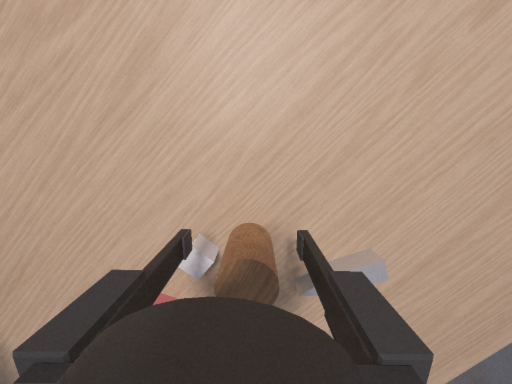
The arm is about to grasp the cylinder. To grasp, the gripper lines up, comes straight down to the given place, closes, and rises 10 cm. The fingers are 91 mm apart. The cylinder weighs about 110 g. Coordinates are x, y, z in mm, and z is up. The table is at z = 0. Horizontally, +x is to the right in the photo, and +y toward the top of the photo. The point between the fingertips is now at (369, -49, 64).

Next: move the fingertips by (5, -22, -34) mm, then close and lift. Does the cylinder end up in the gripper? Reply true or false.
true
